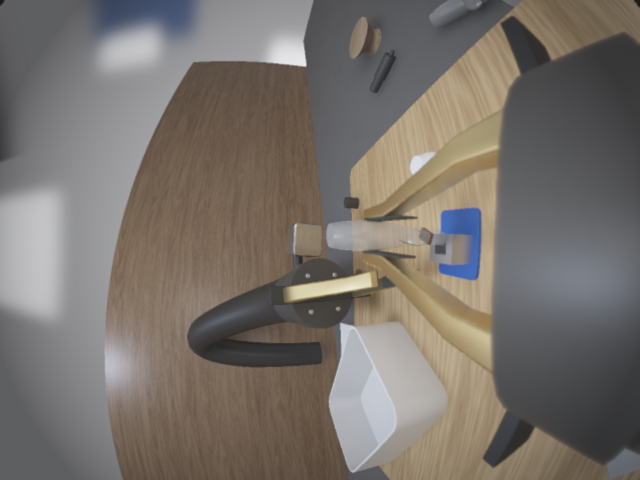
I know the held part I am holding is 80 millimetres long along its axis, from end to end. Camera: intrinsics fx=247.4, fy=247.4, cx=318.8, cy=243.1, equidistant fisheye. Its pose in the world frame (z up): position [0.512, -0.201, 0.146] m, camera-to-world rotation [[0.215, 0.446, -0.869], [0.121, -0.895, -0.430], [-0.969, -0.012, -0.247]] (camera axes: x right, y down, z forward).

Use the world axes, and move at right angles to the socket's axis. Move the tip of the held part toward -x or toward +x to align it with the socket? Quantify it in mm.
+x, 3.1 mm
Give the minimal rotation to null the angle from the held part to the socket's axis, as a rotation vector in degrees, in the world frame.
[-1, 0, 0]
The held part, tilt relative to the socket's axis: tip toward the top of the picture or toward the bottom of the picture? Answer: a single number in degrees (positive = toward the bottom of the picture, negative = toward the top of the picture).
-1
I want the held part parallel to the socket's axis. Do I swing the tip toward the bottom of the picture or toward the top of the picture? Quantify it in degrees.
down, 1 degree
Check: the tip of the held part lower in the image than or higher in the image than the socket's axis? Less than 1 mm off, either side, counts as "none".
higher
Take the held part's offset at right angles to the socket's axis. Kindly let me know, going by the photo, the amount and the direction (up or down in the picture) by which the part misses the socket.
Up, 8.5 mm
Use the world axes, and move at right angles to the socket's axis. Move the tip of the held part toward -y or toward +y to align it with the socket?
-y
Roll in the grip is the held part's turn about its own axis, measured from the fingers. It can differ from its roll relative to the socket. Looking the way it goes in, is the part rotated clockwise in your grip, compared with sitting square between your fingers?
Yes
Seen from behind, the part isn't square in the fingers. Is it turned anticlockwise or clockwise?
clockwise
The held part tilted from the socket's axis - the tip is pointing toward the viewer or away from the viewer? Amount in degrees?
0 degrees
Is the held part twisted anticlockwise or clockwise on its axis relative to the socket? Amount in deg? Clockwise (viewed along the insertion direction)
clockwise, 22 degrees
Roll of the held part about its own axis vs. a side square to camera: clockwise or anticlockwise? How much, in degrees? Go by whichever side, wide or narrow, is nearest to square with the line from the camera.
clockwise, 23 degrees
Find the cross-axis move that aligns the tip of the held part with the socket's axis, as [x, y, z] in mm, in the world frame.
[3.1, -7.9, 0.0]
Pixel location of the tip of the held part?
[440, 236]
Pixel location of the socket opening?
[440, 248]
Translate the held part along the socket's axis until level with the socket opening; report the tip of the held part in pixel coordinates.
[441, 236]
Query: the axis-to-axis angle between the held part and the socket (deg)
1 degree
